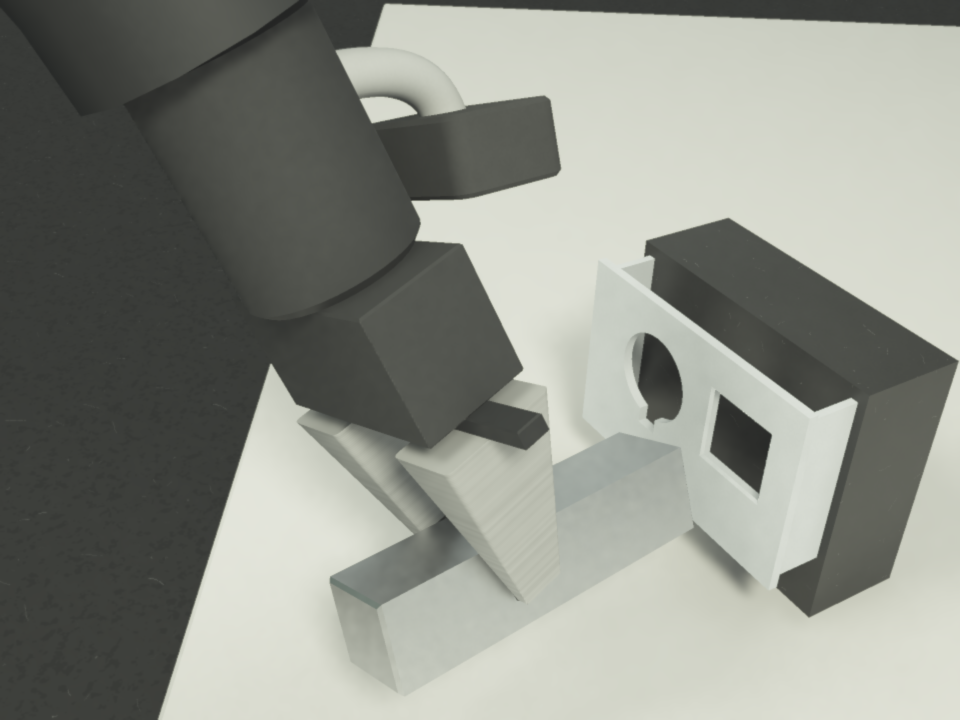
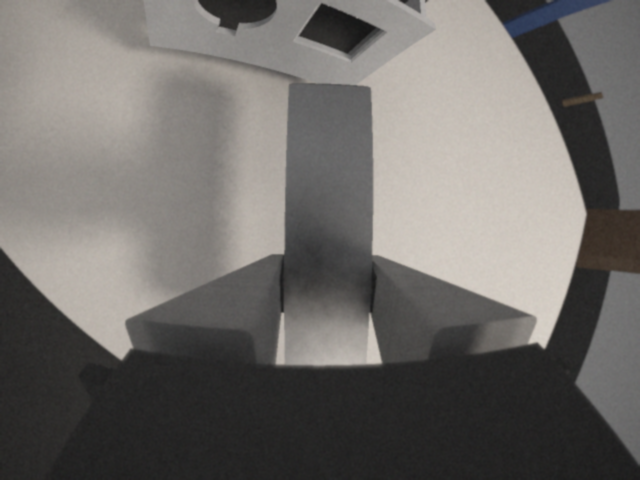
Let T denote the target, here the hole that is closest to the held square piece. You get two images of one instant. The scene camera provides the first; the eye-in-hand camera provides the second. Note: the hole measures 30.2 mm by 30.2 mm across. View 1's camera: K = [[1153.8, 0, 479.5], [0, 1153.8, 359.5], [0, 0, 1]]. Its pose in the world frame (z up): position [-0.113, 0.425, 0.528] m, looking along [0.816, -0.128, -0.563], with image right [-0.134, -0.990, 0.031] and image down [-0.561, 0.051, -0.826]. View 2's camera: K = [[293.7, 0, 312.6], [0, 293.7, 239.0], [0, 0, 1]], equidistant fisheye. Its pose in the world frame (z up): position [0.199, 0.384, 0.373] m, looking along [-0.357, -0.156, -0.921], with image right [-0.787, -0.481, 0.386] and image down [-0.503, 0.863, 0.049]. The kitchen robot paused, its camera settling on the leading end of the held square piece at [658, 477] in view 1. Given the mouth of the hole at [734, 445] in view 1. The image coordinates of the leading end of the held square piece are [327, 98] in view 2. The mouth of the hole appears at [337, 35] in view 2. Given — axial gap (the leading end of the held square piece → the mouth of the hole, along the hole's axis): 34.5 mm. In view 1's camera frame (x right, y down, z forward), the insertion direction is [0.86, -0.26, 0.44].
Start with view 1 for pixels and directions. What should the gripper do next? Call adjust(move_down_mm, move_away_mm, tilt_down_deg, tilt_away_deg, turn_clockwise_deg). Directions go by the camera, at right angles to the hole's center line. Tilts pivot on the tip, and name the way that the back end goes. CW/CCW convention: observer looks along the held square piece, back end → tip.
adjust(-0.8, -0.8, -6, 5, 22)
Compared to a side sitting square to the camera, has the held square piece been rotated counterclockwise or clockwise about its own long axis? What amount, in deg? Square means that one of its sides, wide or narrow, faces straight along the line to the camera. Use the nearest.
clockwise, 30°
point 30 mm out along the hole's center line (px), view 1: [668, 471]
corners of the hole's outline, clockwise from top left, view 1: [713, 390], [770, 435], [755, 501], [701, 454]
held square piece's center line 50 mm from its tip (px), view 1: [549, 536]
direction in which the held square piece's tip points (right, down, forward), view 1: [0.79, -0.33, 0.52]
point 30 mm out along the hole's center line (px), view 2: [330, 88]
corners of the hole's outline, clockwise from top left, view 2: [321, 4], [384, 32], [350, 61], [295, 41]
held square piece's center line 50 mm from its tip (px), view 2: [326, 219]
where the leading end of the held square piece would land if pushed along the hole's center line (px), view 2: [336, 36]
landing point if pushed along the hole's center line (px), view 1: [733, 448]
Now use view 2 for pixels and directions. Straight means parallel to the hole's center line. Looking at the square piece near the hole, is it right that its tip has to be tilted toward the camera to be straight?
No
